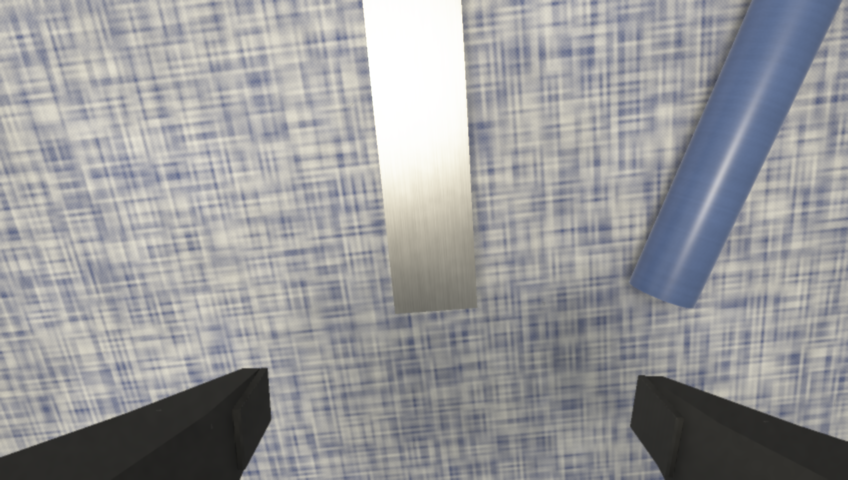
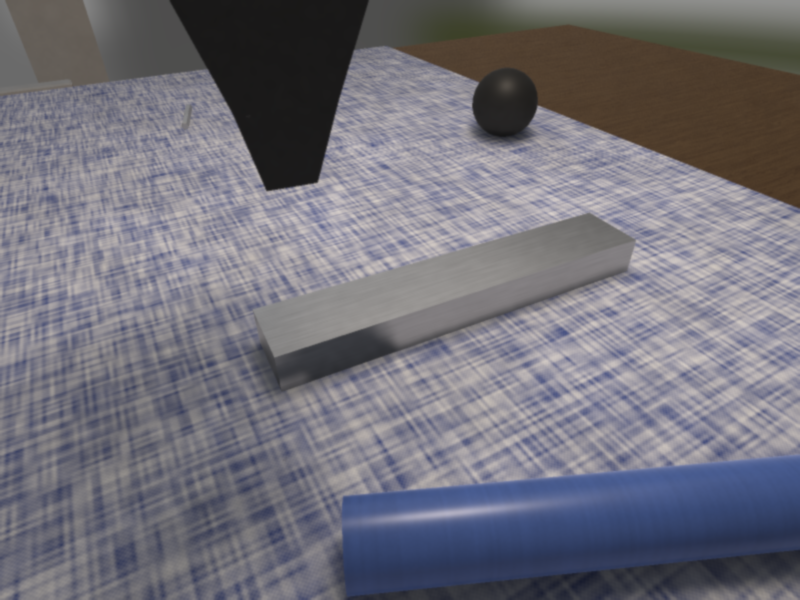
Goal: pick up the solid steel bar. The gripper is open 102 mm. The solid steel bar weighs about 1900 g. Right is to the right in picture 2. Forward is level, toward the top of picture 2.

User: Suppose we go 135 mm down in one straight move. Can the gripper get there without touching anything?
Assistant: No
